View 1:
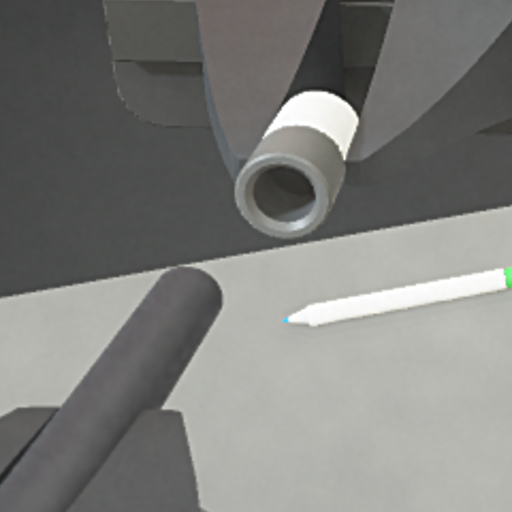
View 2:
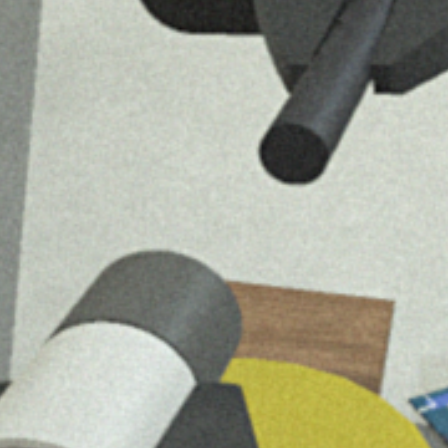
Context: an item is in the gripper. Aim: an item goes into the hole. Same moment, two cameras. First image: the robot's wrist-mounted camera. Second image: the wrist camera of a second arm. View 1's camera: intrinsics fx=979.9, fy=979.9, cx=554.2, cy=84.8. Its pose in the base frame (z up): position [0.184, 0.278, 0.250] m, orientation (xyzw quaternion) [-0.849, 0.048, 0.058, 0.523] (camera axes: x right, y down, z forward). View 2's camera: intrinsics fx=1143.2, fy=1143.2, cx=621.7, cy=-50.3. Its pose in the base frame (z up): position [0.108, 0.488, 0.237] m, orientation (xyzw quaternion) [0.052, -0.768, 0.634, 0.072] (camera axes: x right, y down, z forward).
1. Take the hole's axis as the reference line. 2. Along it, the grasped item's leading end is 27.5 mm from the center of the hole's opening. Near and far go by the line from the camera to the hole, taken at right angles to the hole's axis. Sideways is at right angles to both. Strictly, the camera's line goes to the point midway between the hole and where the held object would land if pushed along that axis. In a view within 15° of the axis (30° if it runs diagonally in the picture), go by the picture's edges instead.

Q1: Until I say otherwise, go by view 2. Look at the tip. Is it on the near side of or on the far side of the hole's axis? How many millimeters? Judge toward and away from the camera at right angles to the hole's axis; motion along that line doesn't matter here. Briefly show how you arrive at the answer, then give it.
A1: View 2: tip at [293, 155], hole at [166, 315]
View 1: tip at [188, 296], hole at [282, 197]
Let g be the gap along the axis, d the offset away from view 2's camera, and s the offset to the right in view 2
s ≈ 2.0 mm
In view 2 it looks 20.2 mm out along the axis: 0.64 g - 0.77 d + 0.01 s = 20.2
In view 1 it looks 14.4 mm out along the axis: 0.52 g + 0.4 d + 0.76 s = 14.4
Solving: g = 27.4 mm, d = -3.4 mm
Answer: near side, 3.4 mm
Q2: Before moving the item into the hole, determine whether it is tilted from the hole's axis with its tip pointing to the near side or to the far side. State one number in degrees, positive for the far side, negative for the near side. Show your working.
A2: Tip at [293, 155]
30 mm back along its center line: [357, 45]
If it were straight, that would be at [355, 53]
The difference has a component of 8.3 px to the near side
At about 6.8 px/mm, that's 8.3 / 6.8 = 1.2 mm
Its back end leans asin(1.2 / 30) = 2° that way, so its tip points to the far side
Answer: 2
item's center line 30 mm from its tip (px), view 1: [62, 481]
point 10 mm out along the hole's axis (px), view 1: [263, 233]
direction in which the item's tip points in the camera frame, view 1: [0.00, -0.32, 0.95]
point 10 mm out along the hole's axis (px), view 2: [206, 254]
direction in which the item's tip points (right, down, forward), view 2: [-0.02, 0.33, -0.95]
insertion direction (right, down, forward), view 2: [-0.01, 0.29, -0.96]
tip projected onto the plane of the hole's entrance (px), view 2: [204, 299]
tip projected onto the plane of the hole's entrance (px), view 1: [256, 186]
